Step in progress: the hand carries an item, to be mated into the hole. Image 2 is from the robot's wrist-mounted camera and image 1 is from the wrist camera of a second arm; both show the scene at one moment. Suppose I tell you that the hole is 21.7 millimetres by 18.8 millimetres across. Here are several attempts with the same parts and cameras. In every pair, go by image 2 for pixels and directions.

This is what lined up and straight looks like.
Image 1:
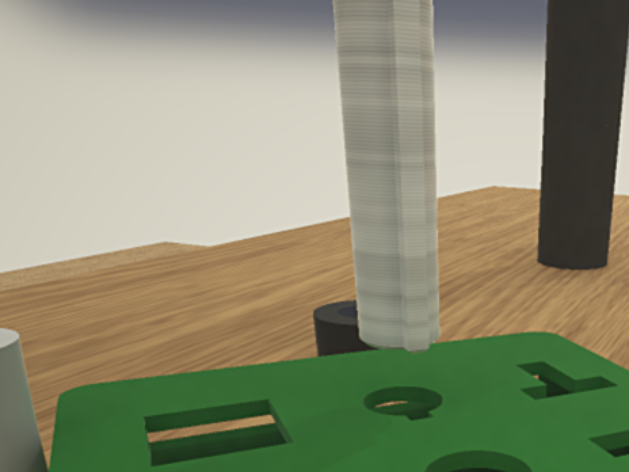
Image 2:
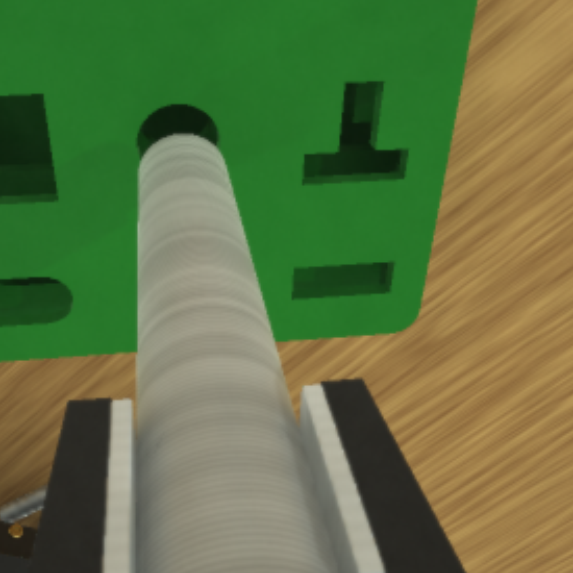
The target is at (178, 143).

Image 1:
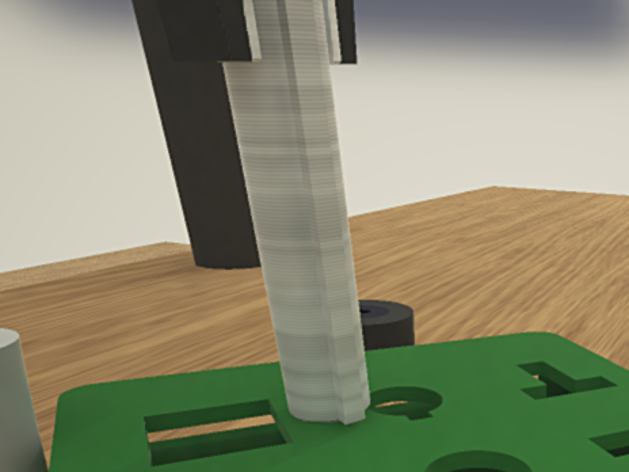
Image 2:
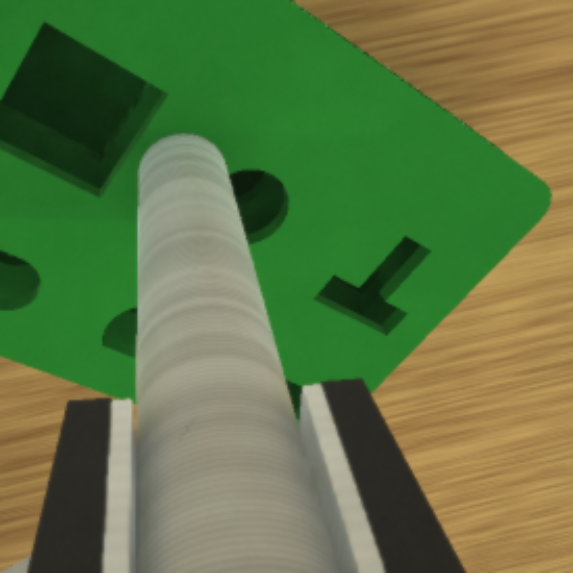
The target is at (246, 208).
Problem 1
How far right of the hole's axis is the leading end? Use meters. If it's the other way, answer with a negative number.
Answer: -0.0104

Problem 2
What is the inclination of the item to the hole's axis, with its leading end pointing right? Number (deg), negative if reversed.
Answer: 3

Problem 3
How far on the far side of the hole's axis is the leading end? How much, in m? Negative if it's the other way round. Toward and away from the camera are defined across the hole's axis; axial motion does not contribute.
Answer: -0.0136

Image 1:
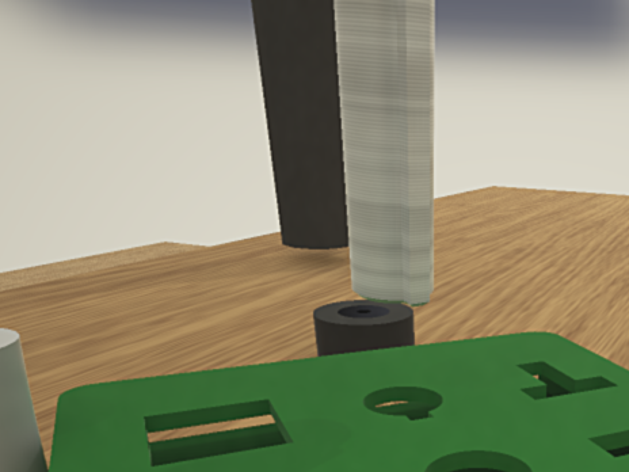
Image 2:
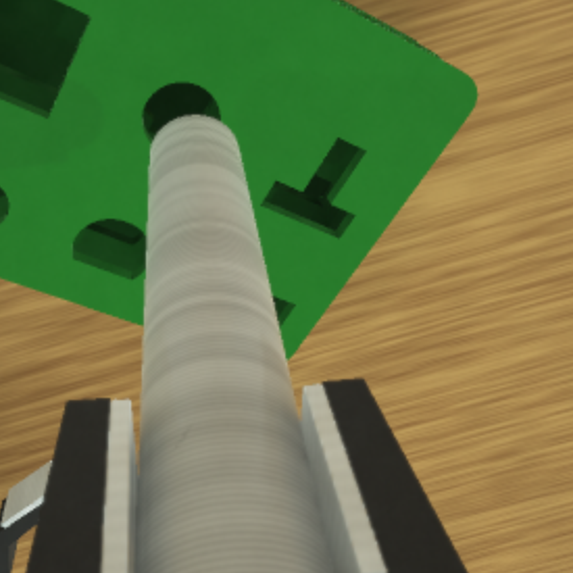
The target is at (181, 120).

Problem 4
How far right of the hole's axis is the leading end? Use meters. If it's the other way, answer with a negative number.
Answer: 0.0016

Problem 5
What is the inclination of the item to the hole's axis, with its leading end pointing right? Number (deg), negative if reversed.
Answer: 2

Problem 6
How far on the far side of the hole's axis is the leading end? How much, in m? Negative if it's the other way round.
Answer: -0.0024

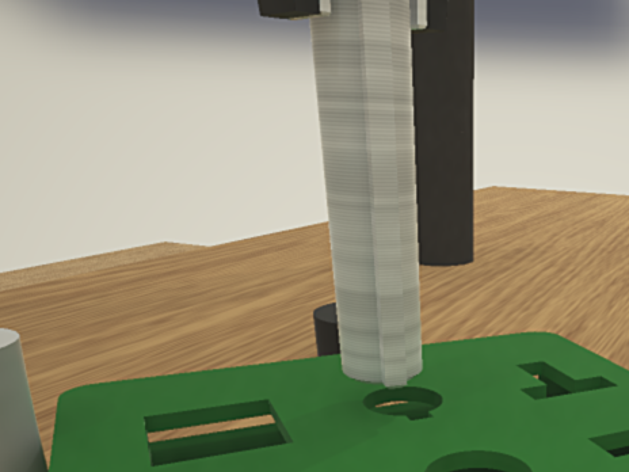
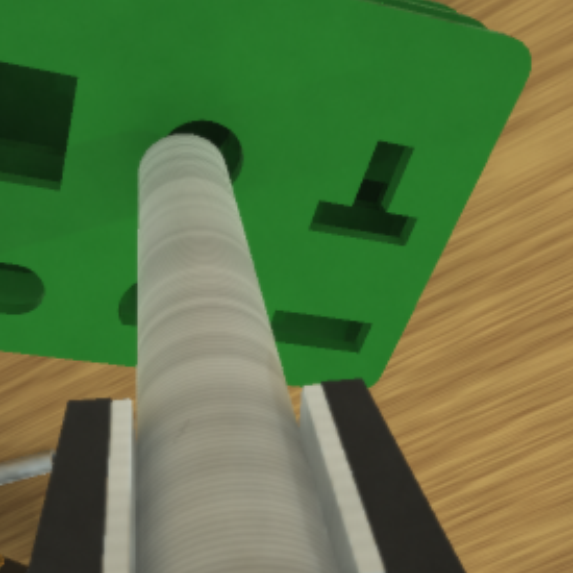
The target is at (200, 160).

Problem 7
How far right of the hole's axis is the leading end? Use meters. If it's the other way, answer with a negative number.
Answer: -0.0042

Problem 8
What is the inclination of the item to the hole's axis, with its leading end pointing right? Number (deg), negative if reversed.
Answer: 0

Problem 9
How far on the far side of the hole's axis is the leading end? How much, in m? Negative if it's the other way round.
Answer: -0.0017
